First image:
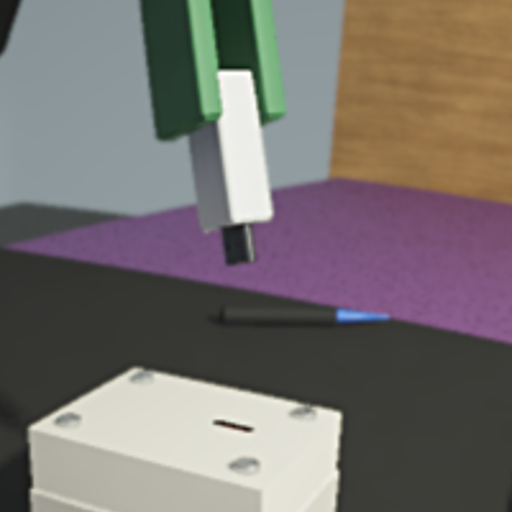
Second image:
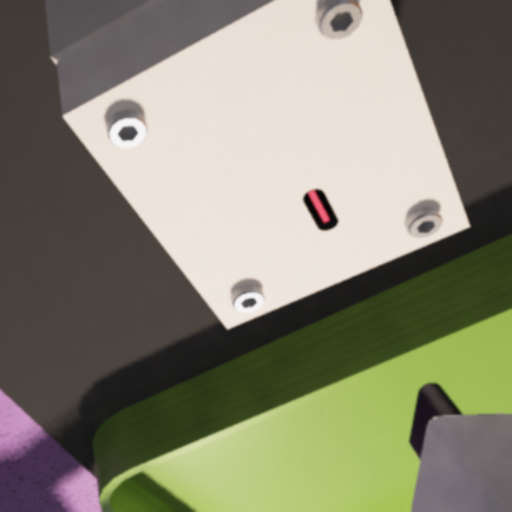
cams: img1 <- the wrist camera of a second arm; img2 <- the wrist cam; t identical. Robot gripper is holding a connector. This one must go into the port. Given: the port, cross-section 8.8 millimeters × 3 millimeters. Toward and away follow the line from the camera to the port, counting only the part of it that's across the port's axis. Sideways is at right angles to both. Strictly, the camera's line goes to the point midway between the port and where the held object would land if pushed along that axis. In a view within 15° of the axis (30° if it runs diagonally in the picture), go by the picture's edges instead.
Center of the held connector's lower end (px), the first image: (241, 264)
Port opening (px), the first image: (233, 426)
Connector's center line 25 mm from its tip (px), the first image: (222, 126)
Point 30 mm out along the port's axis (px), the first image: (240, 270)
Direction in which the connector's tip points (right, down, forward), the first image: [0.14, 0.97, 0.19]
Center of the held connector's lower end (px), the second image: (424, 414)
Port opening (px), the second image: (320, 210)
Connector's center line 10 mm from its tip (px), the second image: (477, 488)
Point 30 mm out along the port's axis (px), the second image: (417, 406)
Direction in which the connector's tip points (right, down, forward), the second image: [-0.04, -0.36, 0.93]
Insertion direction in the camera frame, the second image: [-0.08, -0.64, 0.77]
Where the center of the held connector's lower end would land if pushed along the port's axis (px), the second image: (322, 209)
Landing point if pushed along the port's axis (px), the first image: (233, 425)

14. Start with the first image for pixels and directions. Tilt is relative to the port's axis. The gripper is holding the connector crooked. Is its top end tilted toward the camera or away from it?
away

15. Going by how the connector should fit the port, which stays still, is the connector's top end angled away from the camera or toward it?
The top end is angled 14 degrees away from the camera.

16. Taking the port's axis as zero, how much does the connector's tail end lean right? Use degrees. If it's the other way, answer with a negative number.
-12

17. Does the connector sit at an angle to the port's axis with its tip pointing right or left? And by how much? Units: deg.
Right, 12°

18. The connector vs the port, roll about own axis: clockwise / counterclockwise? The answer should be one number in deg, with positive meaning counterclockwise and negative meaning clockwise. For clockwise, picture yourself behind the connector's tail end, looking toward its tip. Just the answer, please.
-31

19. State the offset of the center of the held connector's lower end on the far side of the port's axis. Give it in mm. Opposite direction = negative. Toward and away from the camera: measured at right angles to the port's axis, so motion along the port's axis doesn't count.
0.2

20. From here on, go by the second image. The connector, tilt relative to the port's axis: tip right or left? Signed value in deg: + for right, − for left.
-7

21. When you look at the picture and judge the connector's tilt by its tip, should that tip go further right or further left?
The tip should go further right.

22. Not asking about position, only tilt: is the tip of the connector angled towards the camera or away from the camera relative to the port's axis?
Away

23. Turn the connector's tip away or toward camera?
toward
